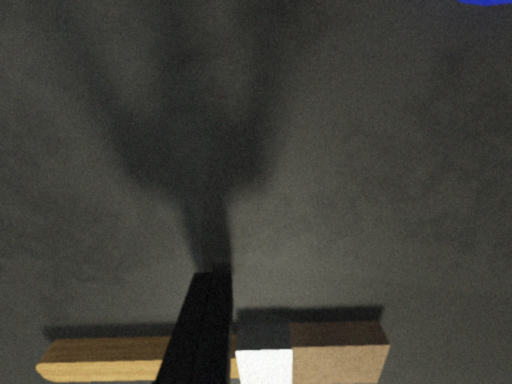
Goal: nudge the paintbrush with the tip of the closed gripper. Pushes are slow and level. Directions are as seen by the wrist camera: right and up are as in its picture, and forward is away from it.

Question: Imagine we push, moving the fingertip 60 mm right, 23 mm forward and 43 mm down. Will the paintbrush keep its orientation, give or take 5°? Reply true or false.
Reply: false

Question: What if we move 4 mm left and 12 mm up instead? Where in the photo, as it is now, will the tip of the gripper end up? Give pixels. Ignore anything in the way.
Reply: (204, 260)

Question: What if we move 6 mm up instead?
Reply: (214, 273)
